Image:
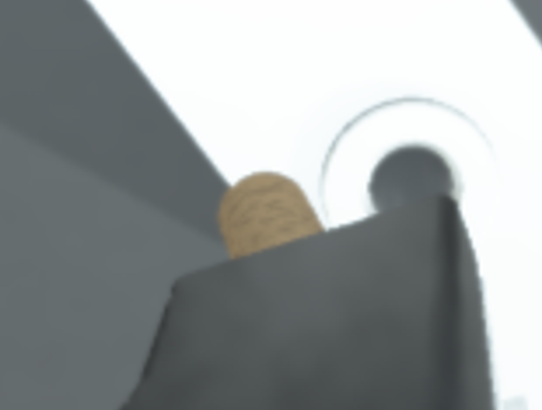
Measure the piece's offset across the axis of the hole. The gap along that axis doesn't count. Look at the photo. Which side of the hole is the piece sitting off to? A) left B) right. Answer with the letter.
A
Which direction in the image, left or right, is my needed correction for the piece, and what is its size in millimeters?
Right, 14.5 mm
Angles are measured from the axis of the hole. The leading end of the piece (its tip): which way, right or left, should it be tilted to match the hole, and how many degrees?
Right, 5°
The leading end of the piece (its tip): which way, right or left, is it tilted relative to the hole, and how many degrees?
Left, 5°
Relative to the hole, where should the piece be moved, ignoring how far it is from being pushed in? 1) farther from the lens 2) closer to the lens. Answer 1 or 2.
1
